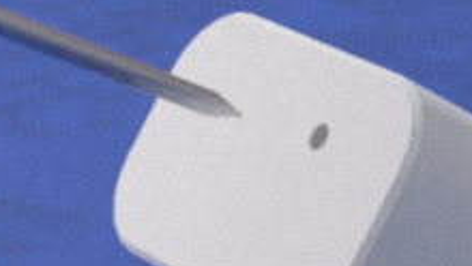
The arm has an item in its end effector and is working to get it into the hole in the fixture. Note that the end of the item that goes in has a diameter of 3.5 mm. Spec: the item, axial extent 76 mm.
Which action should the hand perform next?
Tilt the item's tail end 6° up in the image, pivoting on its tip. Move the item 2.3 mm up in the image. Then slide it straight in.
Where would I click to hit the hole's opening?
[319, 136]
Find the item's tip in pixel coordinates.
[241, 115]
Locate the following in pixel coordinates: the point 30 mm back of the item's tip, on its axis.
[52, 42]
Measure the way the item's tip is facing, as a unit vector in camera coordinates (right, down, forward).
[0.73, 0.31, 0.61]
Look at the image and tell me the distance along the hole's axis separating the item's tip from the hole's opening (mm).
12.2 mm
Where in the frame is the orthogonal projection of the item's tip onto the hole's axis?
[250, 100]
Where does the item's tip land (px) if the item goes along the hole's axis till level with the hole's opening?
[310, 151]
